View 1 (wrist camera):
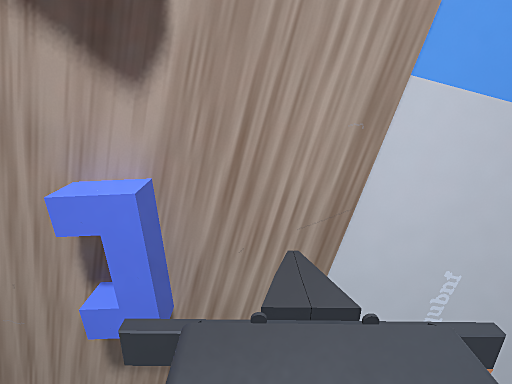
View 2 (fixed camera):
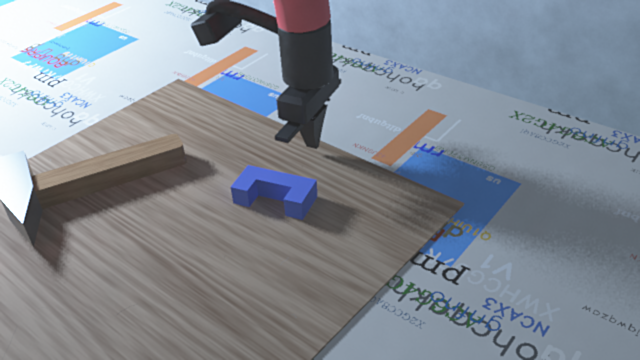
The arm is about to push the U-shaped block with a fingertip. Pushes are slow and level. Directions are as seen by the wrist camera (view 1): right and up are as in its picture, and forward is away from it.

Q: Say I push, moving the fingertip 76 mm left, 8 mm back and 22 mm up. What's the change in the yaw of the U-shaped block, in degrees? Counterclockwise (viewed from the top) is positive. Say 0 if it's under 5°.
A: 24

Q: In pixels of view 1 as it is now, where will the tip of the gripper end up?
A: [125, 217]

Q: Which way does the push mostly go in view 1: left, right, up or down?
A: left
